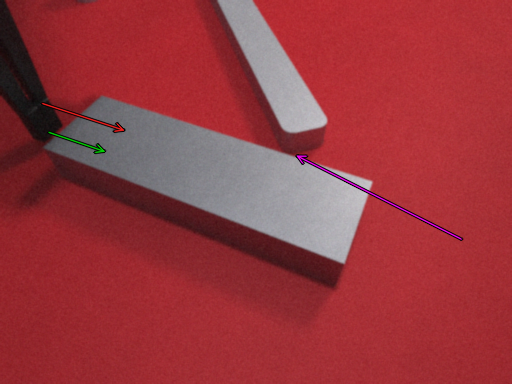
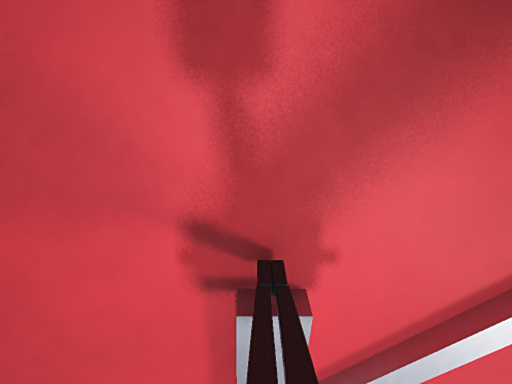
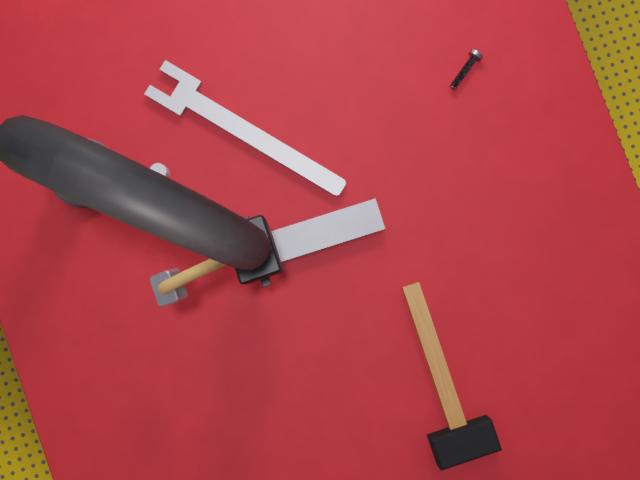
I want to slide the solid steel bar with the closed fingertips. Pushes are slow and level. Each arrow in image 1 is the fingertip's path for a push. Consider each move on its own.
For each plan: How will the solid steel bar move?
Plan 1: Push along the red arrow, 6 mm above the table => It slides along with almost no turn.
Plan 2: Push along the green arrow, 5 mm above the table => It slides along with almost no turn.
